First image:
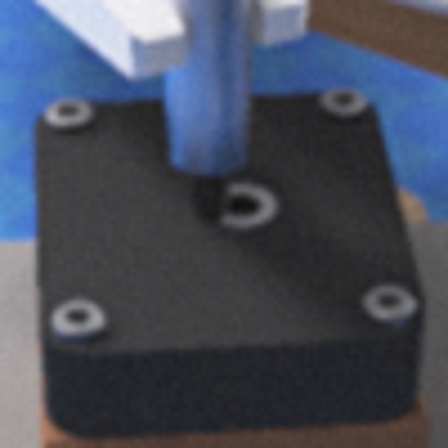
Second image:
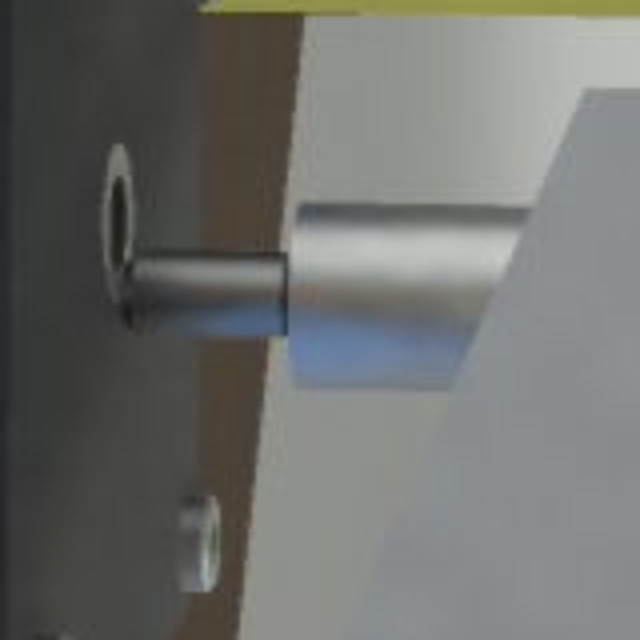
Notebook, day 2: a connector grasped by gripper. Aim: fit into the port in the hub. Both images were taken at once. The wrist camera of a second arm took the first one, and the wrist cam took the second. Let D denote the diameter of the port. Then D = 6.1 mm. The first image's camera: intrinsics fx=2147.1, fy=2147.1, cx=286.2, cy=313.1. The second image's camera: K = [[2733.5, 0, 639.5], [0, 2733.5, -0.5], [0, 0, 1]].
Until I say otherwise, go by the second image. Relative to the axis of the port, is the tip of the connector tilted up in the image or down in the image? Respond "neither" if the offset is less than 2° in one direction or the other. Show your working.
Tip at (125, 292)
20 mm back along its center line: (441, 297)
If it were straight, that would be at (440, 292)
The difference has a component of 5.3 px down in the image
At about 15.83 px/mm, that's 5.3 / 15.83 = 0.3 mm
Its rear end leans asin(0.3 / 20) = 1° that way, so its tip points up in the image
Answer: neither
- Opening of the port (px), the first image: (241, 205)
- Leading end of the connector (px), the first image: (212, 213)
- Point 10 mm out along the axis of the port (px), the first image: (242, 148)
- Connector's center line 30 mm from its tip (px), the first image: (207, 36)
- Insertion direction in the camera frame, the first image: [-0.02, 0.78, 0.63]
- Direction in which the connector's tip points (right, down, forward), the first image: [0.00, 0.77, 0.63]
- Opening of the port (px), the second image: (117, 223)
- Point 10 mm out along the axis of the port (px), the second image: (276, 223)
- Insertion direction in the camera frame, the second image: [-1.00, 0.00, 0.00]
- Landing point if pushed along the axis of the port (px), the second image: (123, 292)
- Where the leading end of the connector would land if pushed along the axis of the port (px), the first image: (212, 214)
